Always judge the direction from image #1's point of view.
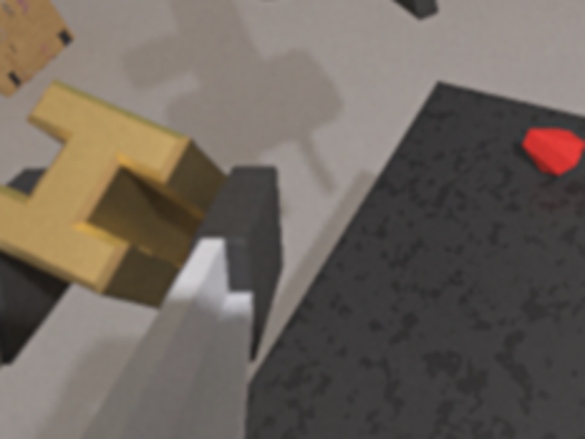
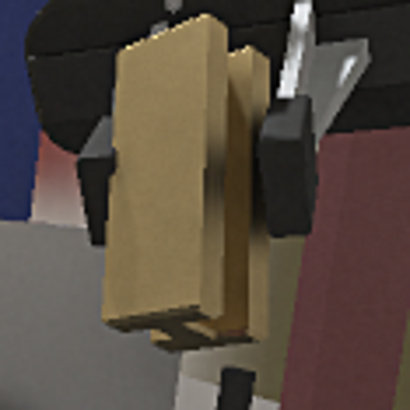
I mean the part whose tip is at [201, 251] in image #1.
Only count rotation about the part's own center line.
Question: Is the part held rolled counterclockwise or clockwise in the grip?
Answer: Clockwise
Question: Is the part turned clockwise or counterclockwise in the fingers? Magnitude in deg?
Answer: Clockwise, 24°
